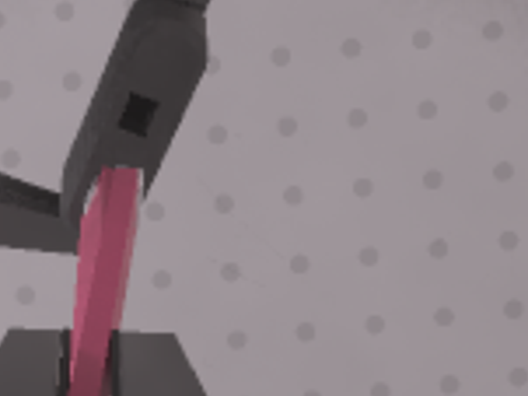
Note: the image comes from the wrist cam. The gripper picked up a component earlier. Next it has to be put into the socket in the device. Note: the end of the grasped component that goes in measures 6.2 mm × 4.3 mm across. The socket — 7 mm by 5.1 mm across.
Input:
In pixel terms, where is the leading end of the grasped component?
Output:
[129, 184]

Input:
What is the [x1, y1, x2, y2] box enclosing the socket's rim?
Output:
[116, 93, 159, 137]

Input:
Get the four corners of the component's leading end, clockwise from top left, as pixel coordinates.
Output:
[116, 165], [143, 167], [141, 202], [114, 200]

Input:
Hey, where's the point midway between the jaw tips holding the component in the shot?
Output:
[90, 346]

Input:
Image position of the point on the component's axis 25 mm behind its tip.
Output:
[114, 260]

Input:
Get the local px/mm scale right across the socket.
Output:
5.8

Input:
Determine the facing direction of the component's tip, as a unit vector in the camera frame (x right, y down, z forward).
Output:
[0.20, -0.52, 0.83]

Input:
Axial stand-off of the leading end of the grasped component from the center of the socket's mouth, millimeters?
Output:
23 mm

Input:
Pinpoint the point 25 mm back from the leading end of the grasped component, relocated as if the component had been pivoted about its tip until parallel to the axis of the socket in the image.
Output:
[127, 262]

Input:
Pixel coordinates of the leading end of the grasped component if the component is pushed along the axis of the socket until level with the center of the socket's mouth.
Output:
[130, 124]

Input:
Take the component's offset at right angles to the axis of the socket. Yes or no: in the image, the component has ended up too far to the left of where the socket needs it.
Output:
Yes

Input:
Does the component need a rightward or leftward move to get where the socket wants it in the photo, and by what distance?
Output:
Rightward, 1 mm

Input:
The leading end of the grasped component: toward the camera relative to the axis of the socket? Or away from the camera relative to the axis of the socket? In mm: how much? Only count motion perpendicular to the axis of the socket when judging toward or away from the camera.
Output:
2 mm away

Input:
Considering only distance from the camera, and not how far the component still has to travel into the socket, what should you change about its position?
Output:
Move it closer to the camera

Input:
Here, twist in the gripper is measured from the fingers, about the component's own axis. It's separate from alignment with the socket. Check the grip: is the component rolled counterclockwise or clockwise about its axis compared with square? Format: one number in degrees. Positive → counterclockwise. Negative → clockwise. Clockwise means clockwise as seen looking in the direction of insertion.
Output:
0

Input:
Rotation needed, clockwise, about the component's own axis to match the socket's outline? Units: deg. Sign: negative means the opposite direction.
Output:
20

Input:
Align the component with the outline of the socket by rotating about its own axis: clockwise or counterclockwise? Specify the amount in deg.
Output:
20° clockwise
